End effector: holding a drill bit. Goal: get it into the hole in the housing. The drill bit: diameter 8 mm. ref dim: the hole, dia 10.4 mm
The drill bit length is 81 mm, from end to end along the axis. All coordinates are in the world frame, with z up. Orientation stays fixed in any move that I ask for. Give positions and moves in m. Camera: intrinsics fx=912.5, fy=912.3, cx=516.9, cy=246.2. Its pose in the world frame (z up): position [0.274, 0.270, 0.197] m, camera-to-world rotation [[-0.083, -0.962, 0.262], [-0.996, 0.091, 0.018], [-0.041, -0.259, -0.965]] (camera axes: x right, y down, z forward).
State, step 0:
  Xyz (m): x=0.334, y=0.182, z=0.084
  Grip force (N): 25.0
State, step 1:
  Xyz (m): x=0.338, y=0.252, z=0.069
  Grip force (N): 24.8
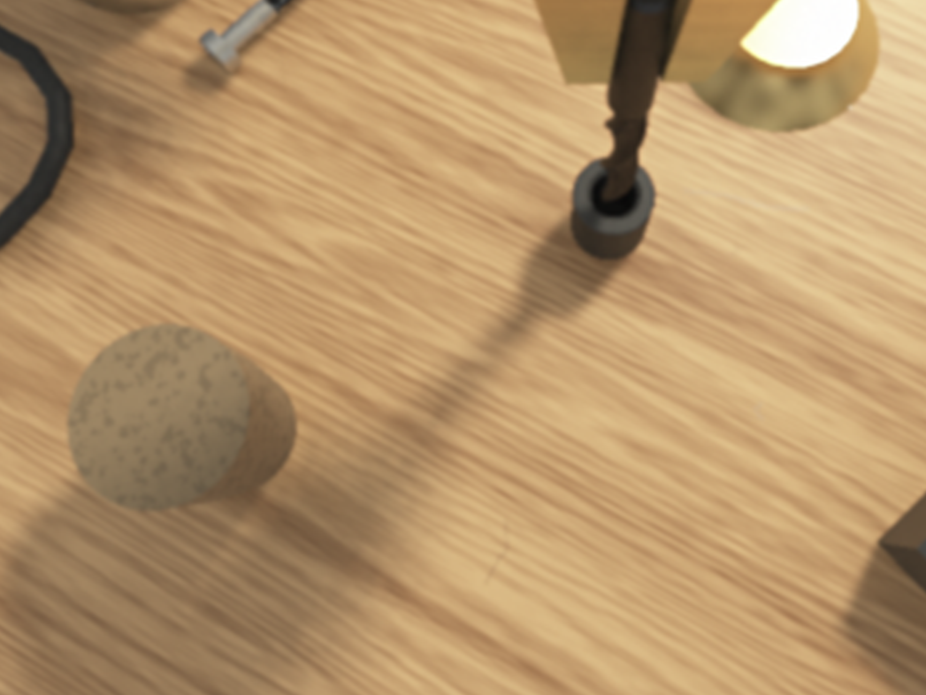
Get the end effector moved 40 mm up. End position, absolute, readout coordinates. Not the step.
x=0.338, y=0.252, z=0.109
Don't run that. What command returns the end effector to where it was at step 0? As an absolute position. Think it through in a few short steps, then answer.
Now at x=0.338, y=0.252, z=0.069
Move by x=-0.004, y=-0.070, z=0.015
x: 0.338 - 0.004 = 0.334
y: 0.252 - 0.070 = 0.182
z: 0.069 + 0.015 = 0.084
Answer: x=0.334, y=0.182, z=0.084
